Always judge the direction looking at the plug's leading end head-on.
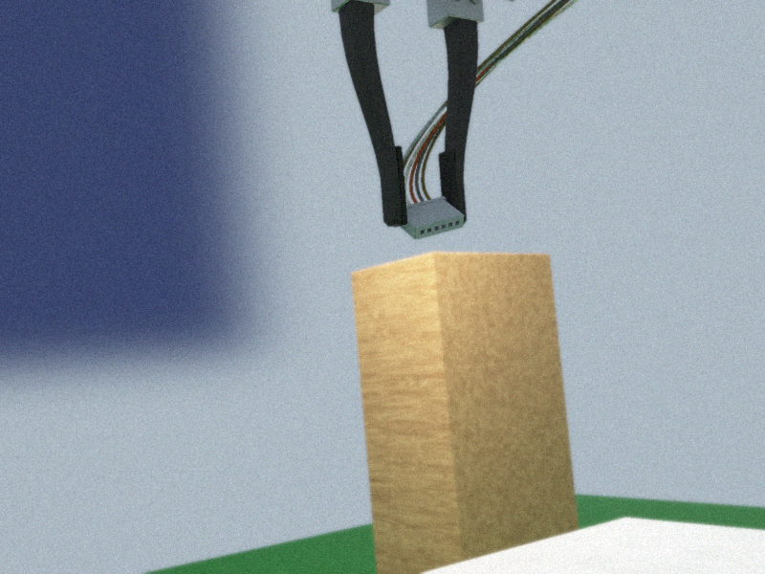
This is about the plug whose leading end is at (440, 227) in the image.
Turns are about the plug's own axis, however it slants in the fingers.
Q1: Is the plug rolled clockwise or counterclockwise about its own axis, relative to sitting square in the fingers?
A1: Counterclockwise
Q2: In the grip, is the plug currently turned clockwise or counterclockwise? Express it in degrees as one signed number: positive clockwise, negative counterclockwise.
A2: -15
